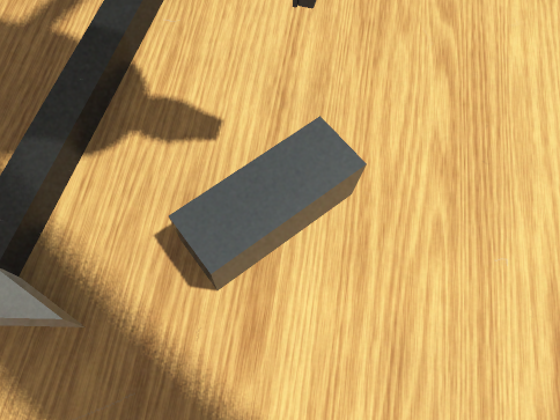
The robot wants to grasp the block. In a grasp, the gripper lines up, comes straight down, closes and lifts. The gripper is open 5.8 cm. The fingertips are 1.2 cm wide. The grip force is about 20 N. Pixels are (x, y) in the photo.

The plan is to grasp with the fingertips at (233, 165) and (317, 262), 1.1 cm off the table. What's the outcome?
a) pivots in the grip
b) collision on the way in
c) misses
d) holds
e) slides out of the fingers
d
